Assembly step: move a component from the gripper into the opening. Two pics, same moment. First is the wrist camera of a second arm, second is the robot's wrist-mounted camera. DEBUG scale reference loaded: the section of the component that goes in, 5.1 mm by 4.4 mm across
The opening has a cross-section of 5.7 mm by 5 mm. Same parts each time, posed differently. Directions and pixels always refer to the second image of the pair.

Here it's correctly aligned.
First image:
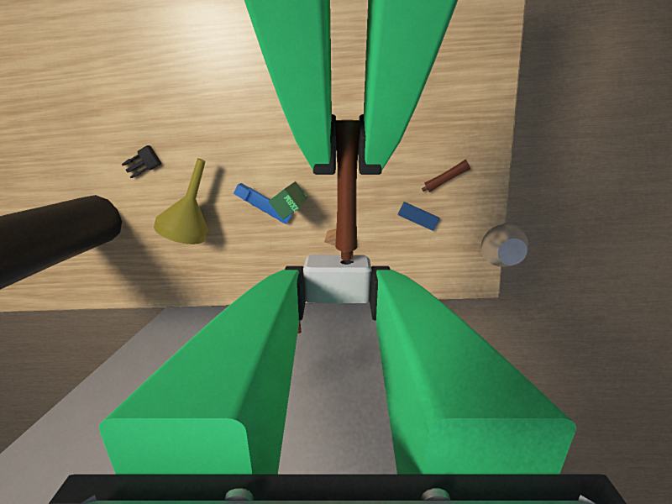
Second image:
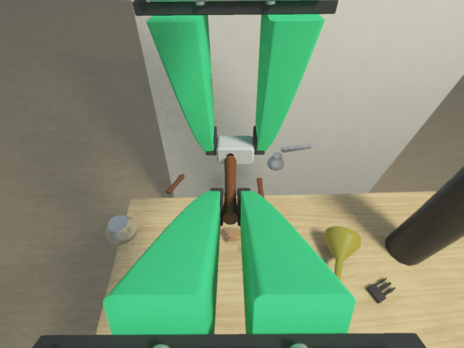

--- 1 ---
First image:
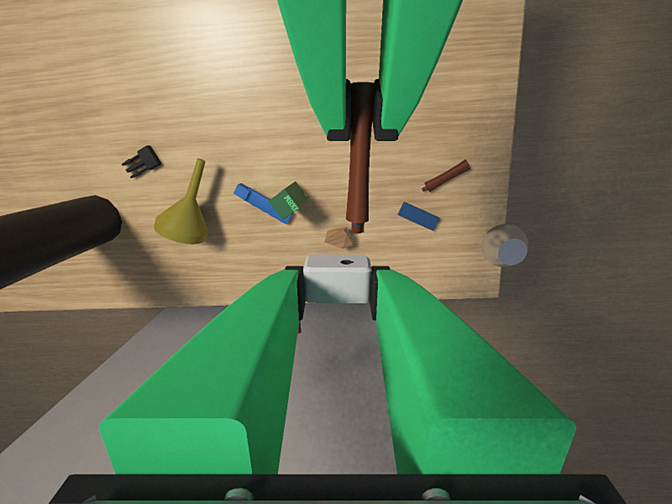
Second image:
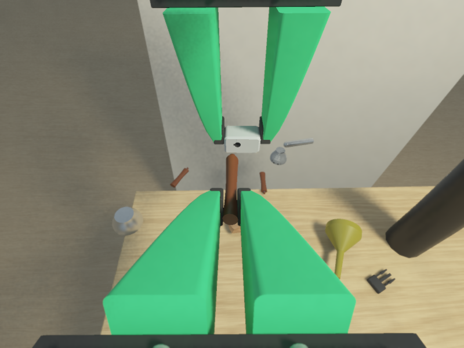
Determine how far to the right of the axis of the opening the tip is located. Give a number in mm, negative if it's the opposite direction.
-4.1
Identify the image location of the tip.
(232, 155)
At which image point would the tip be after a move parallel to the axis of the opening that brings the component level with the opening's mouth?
(232, 144)
